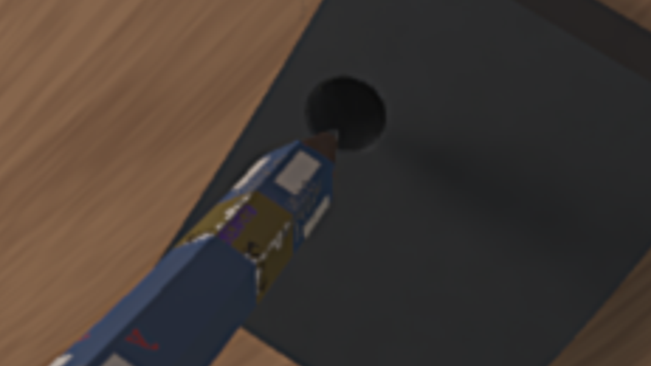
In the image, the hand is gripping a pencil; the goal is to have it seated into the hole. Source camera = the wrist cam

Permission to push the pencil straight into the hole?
Yes. It's lined up and straight, so push it straight in.
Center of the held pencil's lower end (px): [334, 132]
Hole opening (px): [346, 116]
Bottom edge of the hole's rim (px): [345, 152]
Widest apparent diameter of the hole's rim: 79 px
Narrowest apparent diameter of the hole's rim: 72 px
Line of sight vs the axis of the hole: 25°
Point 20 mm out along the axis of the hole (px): [309, 163]
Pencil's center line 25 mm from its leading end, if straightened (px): [280, 199]
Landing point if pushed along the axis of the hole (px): [347, 116]
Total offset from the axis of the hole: 0.1 mm
